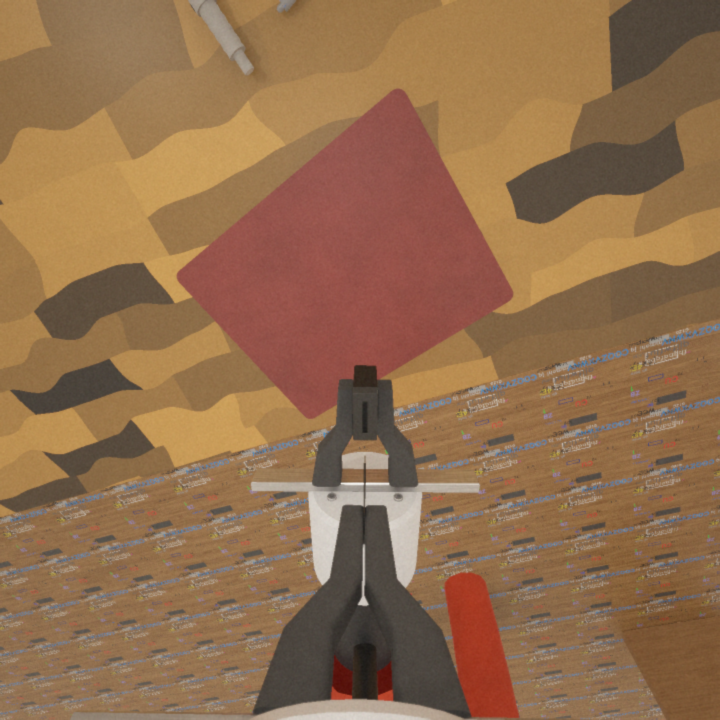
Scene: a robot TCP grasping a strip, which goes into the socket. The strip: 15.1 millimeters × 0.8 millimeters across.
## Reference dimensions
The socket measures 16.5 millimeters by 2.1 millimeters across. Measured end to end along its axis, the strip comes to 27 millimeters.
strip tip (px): [364, 470]
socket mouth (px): [365, 418]
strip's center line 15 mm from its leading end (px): [364, 500]
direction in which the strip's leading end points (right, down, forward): [0.01, -0.46, 0.89]
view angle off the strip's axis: 43°
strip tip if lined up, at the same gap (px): [364, 451]
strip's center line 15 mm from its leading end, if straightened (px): [364, 500]

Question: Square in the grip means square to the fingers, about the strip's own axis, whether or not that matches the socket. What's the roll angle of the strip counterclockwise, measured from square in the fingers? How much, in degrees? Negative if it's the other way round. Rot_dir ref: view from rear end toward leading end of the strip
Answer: 0

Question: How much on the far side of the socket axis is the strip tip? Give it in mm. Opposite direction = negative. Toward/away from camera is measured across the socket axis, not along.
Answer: 9.8

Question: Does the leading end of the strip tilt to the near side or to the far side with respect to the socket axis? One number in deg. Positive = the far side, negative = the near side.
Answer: 0
